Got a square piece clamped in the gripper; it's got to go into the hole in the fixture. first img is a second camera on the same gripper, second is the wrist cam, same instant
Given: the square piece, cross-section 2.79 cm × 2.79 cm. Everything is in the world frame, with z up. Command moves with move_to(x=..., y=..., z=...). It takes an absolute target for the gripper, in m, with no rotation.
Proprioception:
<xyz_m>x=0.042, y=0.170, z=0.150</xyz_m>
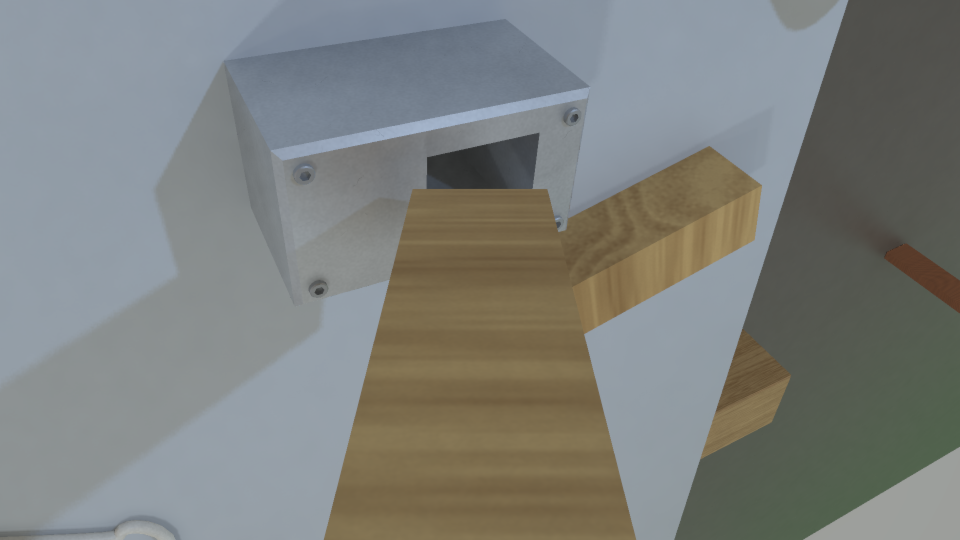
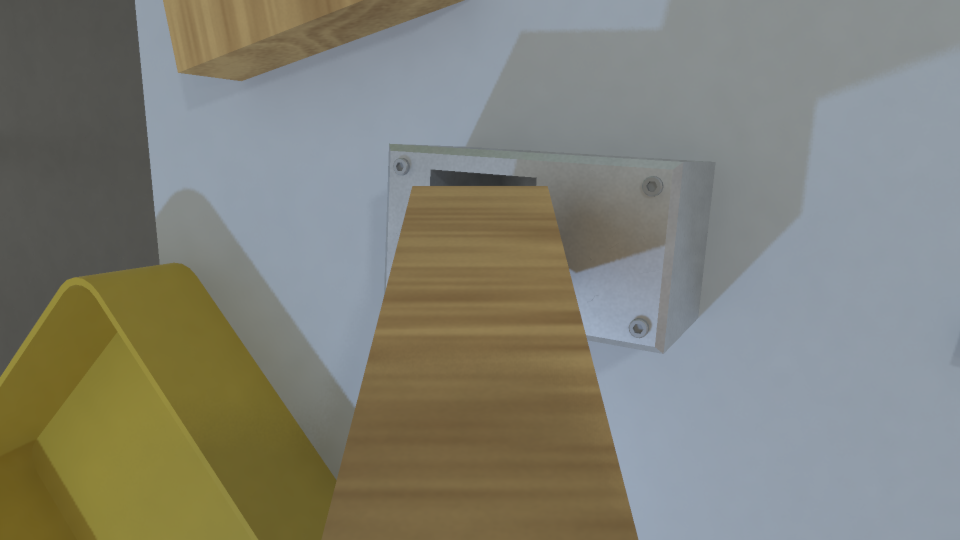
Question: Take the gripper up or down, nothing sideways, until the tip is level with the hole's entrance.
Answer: move_to(x=0.042, y=0.170, z=0.131)
